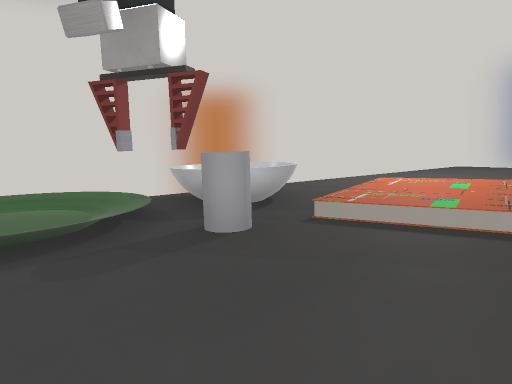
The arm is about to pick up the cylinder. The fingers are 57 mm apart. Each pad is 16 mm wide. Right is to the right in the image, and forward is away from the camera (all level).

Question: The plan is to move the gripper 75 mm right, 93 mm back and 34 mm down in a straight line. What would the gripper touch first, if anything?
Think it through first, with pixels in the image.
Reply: Path of the gripper's tip: (151, 150) to (218, 193)
Height above the table: 67 mm to 32 mm
After 48 mm, a finger hits the cylinder at (206, 152).
Answer: The cylinder
